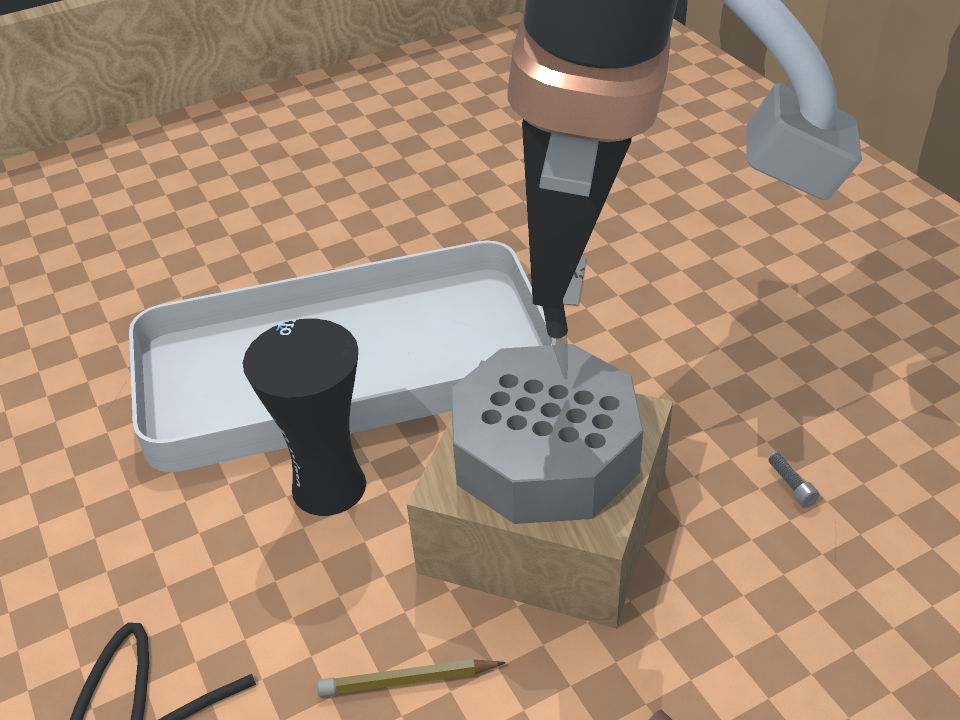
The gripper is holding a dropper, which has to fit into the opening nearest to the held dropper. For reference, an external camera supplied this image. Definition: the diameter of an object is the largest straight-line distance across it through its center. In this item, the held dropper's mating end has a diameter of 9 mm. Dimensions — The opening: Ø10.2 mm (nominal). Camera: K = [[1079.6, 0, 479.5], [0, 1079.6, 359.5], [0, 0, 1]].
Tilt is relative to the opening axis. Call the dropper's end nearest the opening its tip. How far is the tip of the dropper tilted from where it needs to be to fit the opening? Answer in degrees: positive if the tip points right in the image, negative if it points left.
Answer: +8°
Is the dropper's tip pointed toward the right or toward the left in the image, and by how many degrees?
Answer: Toward the right, 8°
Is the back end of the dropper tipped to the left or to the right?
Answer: left
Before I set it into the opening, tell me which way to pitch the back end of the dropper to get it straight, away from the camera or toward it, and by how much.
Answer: Toward the camera by 2°
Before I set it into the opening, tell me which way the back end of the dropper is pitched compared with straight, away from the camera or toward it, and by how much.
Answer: Away from the camera by 2°
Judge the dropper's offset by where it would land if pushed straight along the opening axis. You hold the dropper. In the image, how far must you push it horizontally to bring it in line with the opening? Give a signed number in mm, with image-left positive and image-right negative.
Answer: +3.6 mm
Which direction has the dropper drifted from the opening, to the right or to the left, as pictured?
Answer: It has drifted to the right.
